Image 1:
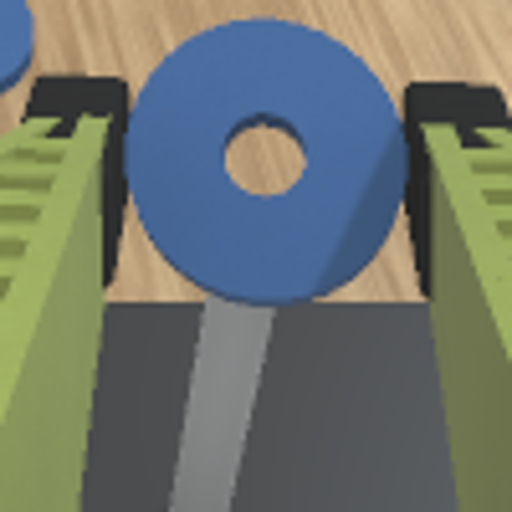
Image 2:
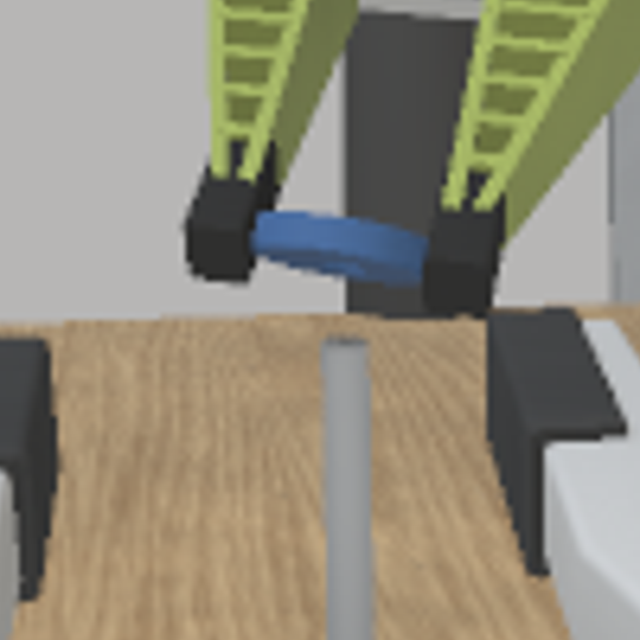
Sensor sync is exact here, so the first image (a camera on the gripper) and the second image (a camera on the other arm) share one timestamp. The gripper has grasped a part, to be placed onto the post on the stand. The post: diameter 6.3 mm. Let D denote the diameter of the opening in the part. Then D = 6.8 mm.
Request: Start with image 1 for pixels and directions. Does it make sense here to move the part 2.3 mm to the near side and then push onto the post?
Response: No. Swing the part's top 2° right and 21° to the far side, pivoting on its bottom. Then make that move, and guide it straight on.
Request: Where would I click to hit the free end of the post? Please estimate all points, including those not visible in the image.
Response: (250, 251)
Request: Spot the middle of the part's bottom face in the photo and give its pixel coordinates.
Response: (264, 166)
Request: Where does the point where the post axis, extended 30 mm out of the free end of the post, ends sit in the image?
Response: (290, 53)
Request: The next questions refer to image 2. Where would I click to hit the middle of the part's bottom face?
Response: (338, 266)
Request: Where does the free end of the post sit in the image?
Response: (344, 339)
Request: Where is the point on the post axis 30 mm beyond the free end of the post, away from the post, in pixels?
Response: (340, 113)
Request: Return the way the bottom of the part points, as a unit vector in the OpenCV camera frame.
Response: [-0.17, 0.95, -0.27]
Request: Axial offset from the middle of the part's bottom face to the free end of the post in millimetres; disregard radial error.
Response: 10.2 mm
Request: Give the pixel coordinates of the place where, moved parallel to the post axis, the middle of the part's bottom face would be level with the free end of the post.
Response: (340, 343)
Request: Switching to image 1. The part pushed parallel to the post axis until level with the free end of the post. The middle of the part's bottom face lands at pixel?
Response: (252, 227)
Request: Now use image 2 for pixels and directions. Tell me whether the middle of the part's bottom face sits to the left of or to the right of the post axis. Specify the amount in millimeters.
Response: left, 0.6 mm
